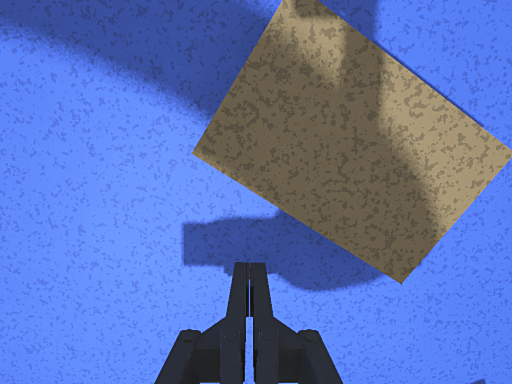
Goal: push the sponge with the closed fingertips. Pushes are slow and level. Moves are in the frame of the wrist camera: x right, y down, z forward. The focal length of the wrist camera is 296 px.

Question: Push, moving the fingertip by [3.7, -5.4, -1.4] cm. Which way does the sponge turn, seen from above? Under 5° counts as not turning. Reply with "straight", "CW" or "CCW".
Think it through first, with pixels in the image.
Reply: The push goes from [249, 277] to [331, 167].
In the image, it goes mostly up.
The center of mass is at [343, 148].
The push's line passes through the center of mass.
Pushing up, through the center of mass, slides it with almost no turn.
Answer: straight

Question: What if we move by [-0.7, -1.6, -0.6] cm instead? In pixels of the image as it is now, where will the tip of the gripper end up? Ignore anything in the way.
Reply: [235, 248]

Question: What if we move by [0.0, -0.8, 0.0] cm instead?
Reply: [249, 261]

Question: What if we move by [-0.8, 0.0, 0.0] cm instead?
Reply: [233, 277]

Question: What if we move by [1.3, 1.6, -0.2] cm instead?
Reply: [276, 311]

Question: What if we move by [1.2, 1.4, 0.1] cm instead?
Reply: [273, 304]
